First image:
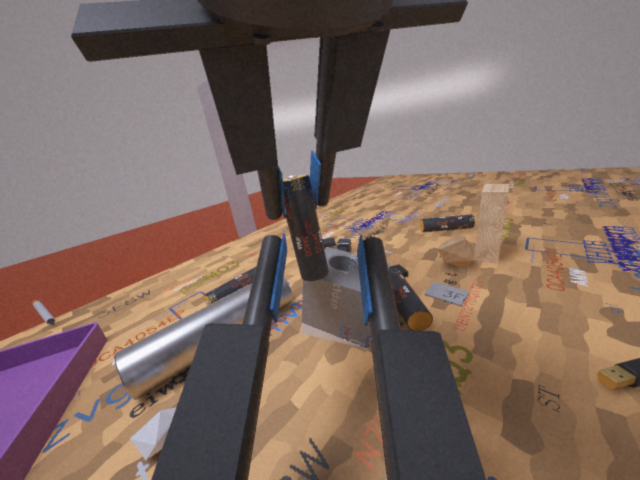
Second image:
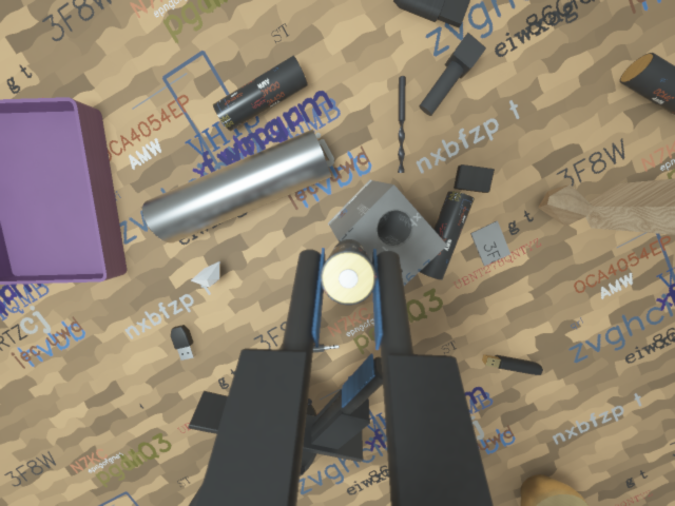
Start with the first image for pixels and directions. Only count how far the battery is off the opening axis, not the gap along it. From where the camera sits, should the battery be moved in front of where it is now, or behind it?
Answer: behind
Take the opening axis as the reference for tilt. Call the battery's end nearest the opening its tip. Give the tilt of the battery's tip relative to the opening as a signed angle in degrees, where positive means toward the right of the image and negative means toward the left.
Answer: +15°
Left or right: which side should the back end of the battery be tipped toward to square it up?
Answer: Right
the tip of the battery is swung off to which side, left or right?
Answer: right
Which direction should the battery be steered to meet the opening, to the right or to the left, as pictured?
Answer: It should be steered to the right.
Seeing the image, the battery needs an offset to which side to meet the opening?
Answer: The right
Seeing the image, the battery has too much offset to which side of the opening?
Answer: The left
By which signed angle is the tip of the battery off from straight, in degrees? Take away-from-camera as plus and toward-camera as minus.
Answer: -6°
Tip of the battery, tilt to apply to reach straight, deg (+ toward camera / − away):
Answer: -6°
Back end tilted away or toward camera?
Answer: away
